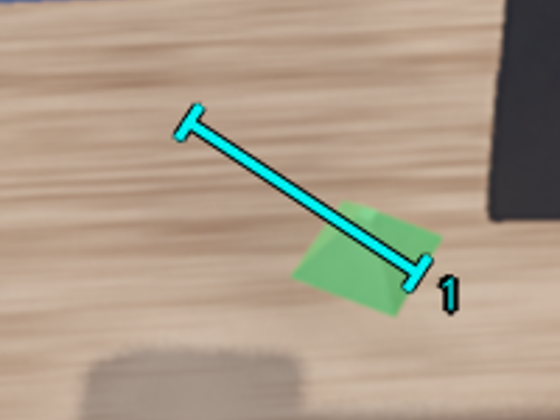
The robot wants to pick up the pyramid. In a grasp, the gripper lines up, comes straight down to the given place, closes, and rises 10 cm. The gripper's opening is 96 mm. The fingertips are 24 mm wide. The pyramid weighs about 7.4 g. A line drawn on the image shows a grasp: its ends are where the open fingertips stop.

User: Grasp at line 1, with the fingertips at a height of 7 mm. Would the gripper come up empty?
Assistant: Yes.
